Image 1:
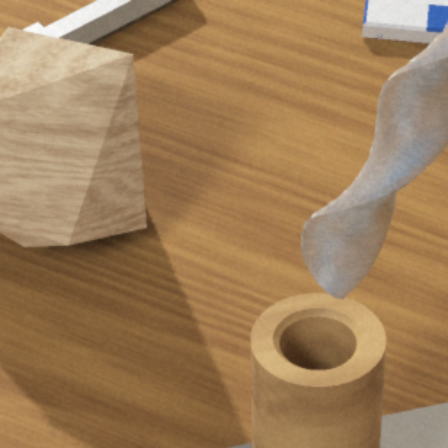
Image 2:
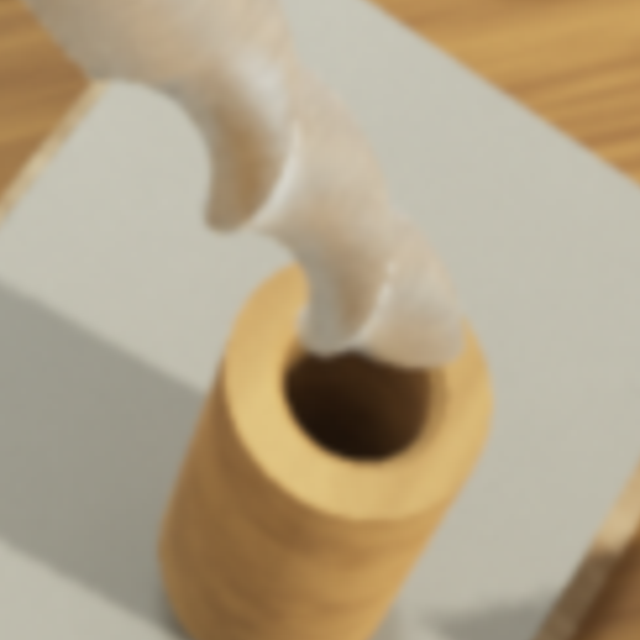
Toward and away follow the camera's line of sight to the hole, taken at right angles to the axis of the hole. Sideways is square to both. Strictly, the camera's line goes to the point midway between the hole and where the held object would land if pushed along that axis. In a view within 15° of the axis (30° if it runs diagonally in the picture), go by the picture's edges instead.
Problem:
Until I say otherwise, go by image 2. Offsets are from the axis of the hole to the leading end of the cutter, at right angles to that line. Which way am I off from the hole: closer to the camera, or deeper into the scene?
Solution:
Closer to the camera.

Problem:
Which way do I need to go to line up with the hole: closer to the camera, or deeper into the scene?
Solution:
Deeper into the scene.

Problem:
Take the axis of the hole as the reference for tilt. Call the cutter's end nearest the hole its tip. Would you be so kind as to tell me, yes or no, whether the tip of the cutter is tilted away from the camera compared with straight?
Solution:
Yes

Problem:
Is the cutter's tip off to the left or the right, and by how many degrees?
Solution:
The right, 15°

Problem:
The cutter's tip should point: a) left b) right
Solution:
a

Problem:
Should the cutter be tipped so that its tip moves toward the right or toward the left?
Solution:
Its tip should move toward the left.
